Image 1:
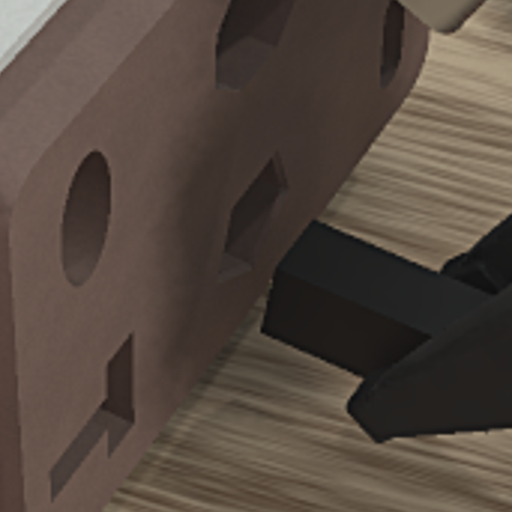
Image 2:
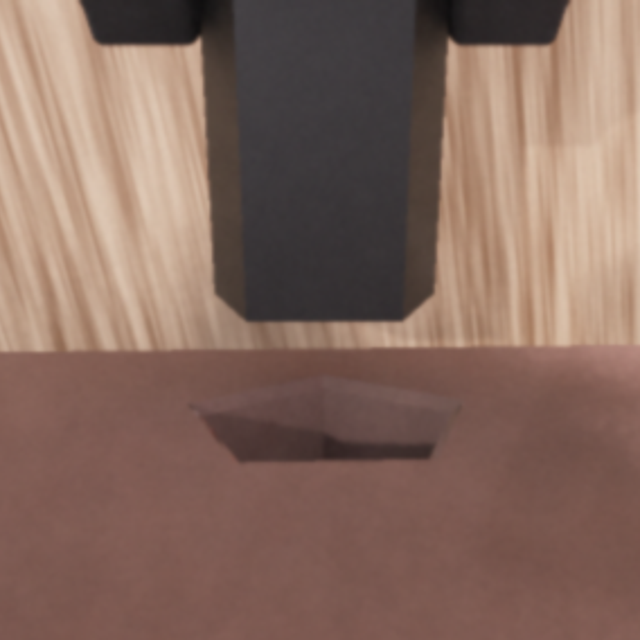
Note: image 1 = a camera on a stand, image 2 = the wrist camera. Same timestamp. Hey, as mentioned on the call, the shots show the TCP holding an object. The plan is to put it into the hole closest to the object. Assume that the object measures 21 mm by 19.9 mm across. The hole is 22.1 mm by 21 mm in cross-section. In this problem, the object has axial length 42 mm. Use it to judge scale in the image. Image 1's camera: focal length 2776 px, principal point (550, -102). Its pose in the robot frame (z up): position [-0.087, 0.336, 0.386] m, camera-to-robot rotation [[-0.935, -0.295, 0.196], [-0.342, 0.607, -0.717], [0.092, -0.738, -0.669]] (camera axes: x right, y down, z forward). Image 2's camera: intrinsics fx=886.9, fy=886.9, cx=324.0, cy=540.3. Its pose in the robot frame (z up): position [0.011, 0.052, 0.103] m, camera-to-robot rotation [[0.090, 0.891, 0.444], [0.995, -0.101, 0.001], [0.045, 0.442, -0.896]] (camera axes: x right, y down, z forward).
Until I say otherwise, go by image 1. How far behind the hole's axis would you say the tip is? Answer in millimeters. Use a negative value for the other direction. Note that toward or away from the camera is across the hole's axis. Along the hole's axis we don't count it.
9

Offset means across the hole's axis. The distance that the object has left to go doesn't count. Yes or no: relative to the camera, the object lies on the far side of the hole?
Yes

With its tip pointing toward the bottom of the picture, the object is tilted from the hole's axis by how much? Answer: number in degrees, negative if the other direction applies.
0

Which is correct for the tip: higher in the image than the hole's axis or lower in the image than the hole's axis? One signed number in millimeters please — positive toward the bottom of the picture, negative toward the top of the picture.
7

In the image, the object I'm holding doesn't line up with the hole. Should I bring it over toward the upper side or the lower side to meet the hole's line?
upper
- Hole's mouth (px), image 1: (254, 219)
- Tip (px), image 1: (291, 278)
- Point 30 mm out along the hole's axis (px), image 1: (413, 288)
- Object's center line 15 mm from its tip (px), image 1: (369, 313)
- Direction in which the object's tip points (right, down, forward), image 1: [-0.90, -0.35, 0.26]
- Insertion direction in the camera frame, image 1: [-0.90, -0.35, 0.26]
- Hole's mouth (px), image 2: (329, 416)
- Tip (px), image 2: (324, 300)
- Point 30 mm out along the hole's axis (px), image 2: (330, 1)
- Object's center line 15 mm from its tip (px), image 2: (324, 118)
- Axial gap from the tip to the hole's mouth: 8 mm
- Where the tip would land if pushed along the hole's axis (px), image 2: (324, 380)
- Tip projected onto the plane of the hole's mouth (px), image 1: (252, 261)
